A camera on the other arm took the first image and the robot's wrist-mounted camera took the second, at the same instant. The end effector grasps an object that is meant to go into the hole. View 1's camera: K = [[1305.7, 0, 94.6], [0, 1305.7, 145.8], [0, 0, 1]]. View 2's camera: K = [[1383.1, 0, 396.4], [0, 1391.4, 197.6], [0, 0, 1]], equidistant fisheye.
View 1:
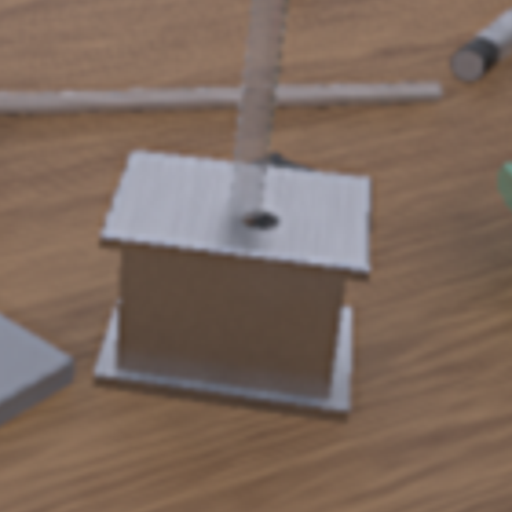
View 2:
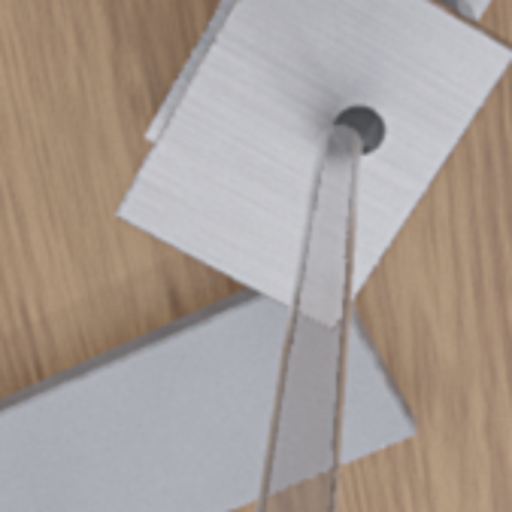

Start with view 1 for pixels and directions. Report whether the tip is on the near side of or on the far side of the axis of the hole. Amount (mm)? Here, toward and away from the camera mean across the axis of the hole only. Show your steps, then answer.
View 1: tip at [244, 211], hole at [260, 219]
View 2: tip at [339, 147], hole at [359, 130]
Let g be the gap along the axis, d the offset away from view 1's camera, and s the offset to the right in view 1
s ≈ -3.0 mm
In view 1 it looks 1.2 mm out along the axis: 0.87 g + 0.49 d = 1.2
In view 2 it looks -2.6 mm across the axis (right is positive): -0.87 d + 0.5 s = -2.6
Solving: g = 0.7 mm, d = 1.3 mm
Final answer: 1.3 mm to the far side
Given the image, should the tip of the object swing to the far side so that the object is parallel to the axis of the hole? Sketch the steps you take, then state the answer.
If it were straight, the object would be seen about 61° from end-on
It's seen about 64° from end-on
Its back end leans 64 - 61 = 3° to the far side, so its tip points to the near side
Final answer: yes
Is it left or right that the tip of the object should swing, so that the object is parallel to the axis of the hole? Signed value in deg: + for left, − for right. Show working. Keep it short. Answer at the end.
Tip at [244, 211]
30 mm back along its center line: [263, 55]
If it were straight, that would be at [259, 58]
The difference has a component of 3.6 px right
At about 5.88 px/mm, that's 3.6 / 5.88 = 0.6 mm
Its back end leans asin(0.6 / 30) = 1° that way, so its tip points left
Final answer: -1
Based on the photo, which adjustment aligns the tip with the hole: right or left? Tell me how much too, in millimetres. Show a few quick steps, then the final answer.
Tip at [244, 211], hole at [260, 219]
Gap along the axis ≈ 0.7 mm
Pushed straight in, it lands at [244, 214]
Its miss has a component of 16.8 px left
Scale that way ≈ 5.58 px/mm
Offset = 16.8 / 5.58 = 3.0 mm
Final answer: 3.0 mm right
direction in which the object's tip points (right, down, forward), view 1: [-0.06, 0.91, 0.40]
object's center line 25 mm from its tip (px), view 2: [330, 218]
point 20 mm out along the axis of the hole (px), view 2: [360, 191]
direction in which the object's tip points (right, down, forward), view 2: [0.00, -0.36, 0.93]
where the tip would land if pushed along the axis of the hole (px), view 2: [339, 145]
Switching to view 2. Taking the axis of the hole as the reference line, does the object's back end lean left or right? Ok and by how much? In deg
2 deg left
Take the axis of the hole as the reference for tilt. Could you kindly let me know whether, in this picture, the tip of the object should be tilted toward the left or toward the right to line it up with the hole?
The tip should be tilted toward the left.
